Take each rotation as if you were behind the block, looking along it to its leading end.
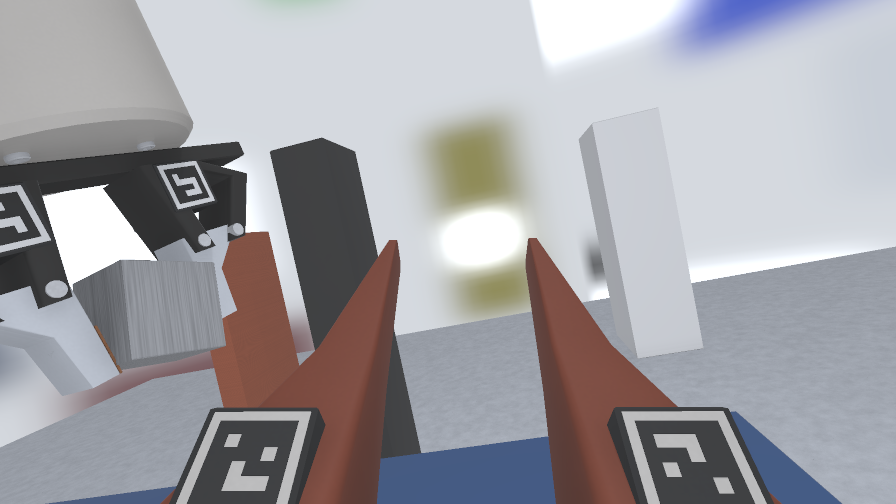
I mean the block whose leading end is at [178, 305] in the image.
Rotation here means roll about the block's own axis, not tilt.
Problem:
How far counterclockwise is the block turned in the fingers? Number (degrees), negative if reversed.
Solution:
21
